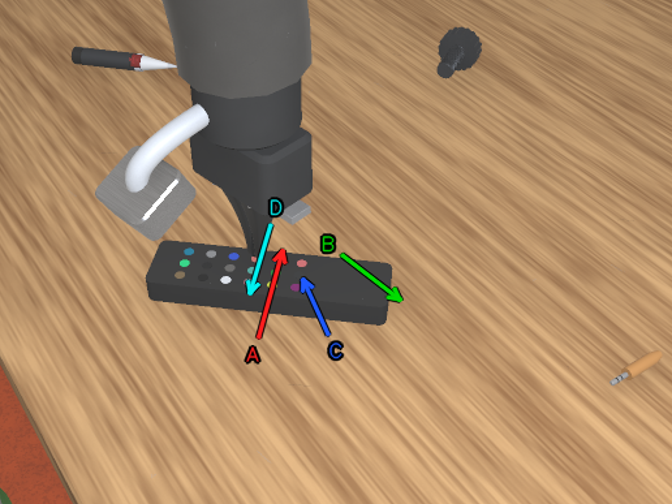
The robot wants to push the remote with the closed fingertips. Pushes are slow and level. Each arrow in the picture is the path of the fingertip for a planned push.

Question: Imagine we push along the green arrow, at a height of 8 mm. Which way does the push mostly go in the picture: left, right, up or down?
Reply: right

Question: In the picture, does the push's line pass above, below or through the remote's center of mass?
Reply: Above it

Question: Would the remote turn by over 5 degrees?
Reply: Yes.
